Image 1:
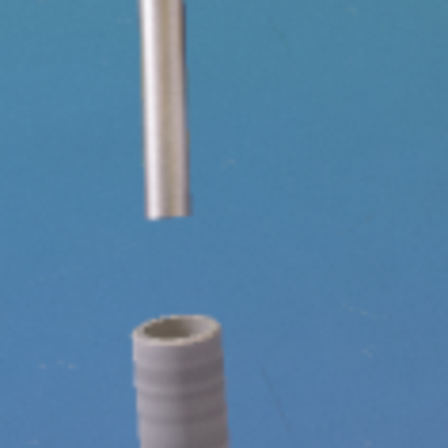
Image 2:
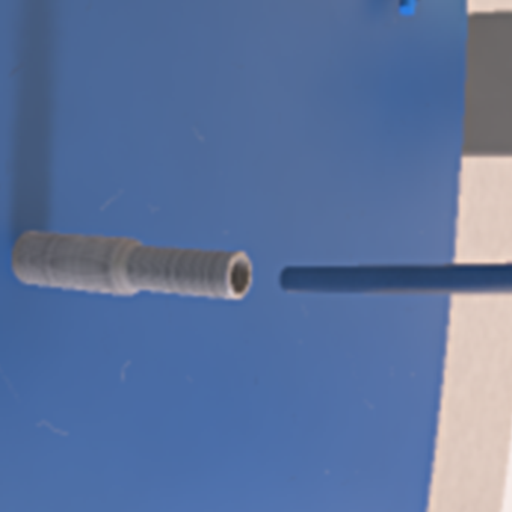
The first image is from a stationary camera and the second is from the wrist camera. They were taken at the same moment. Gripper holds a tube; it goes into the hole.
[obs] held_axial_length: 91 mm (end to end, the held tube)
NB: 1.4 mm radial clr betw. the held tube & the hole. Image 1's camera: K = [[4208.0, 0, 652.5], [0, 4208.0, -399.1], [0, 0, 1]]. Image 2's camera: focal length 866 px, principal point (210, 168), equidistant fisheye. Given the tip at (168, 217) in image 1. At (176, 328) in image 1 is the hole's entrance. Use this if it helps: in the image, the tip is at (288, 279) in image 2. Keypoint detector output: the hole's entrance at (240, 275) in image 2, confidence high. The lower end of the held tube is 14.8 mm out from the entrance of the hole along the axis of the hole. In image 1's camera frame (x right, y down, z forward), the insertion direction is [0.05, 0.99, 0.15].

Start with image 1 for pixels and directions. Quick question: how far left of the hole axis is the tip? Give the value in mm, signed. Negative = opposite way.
0.0

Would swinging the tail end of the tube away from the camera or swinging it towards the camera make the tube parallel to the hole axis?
Towards

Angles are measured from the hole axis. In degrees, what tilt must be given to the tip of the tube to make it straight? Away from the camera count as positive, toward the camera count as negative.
+17°
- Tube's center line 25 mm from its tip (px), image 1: (162, 31)
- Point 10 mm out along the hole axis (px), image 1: (171, 256)
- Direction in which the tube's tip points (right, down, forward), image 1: [0.05, 0.99, -0.15]
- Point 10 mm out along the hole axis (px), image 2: (275, 278)
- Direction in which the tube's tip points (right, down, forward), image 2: [-0.64, 0.09, 0.76]
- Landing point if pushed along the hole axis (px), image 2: (235, 275)
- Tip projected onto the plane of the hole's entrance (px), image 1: (175, 323)
